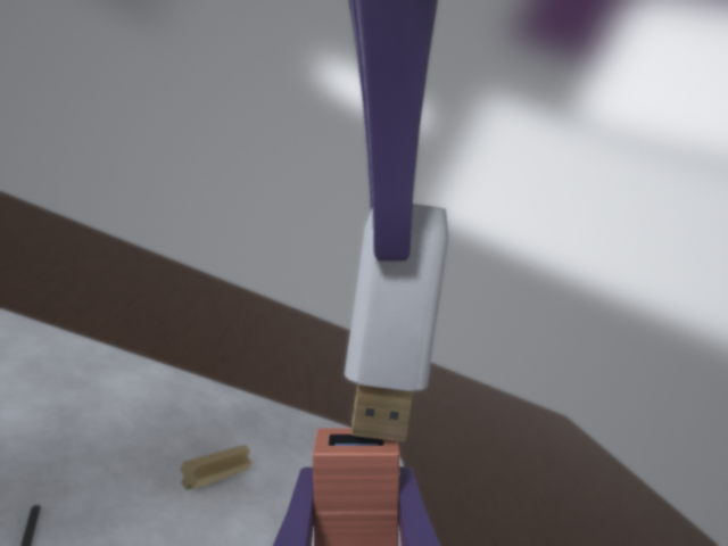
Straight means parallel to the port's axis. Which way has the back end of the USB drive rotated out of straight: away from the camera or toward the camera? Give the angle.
Away from the camera, 3.8°
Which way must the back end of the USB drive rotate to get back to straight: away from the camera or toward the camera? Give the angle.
Toward the camera, 3.8°
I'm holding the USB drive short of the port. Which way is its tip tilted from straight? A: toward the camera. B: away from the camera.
A
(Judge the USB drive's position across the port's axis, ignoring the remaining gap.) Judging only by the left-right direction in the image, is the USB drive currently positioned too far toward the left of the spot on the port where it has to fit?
No
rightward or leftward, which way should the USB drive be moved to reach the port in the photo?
leftward
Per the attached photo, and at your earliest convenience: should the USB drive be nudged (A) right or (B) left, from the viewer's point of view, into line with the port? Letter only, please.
B
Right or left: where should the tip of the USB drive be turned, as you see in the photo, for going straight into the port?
right
